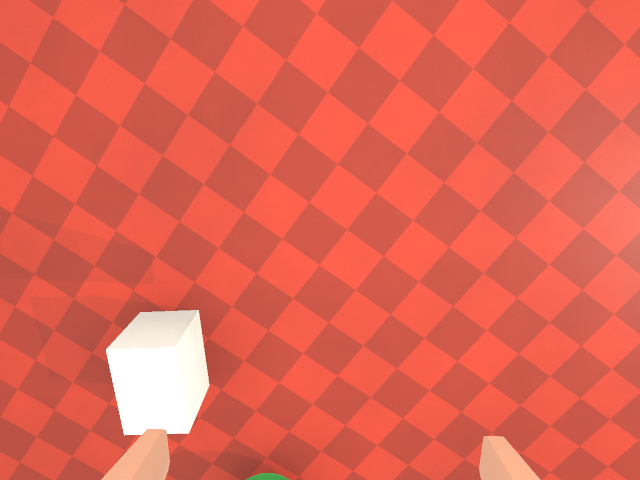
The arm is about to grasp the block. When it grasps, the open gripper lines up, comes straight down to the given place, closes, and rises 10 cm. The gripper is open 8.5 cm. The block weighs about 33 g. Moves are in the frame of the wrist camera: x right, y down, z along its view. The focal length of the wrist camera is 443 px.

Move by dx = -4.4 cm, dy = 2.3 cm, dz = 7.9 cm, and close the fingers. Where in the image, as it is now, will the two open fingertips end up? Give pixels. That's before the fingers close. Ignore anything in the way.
[131, 415] and [319, 419]

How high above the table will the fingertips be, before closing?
1.8 cm

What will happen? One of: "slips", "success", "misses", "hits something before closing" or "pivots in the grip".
slips

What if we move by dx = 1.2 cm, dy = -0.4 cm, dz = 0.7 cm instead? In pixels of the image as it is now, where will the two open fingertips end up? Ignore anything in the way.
[218, 421] and [514, 427]

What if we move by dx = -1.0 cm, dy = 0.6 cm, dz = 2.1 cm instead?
[159, 432] and [425, 438]

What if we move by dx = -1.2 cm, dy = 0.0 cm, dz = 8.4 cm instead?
[204, 361] and [388, 365]
